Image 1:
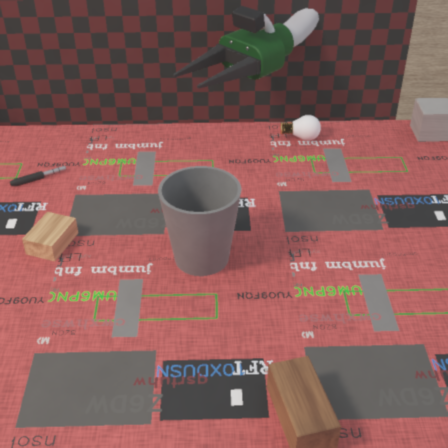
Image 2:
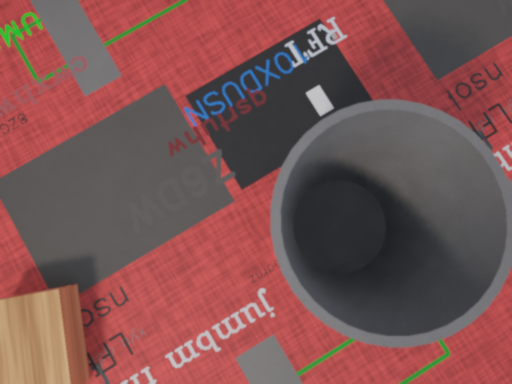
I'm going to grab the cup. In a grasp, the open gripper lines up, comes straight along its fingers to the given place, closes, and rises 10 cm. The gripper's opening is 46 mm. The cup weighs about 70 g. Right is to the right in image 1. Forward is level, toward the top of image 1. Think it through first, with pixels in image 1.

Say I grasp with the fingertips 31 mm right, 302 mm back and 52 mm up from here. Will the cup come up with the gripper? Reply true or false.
Open fingertips: (184, 160) and (216, 178)
Their height above the table: 102 mm
Way in: clear.
Between the pads: nothing. They close 9 mm to the side of it.
Answer: false
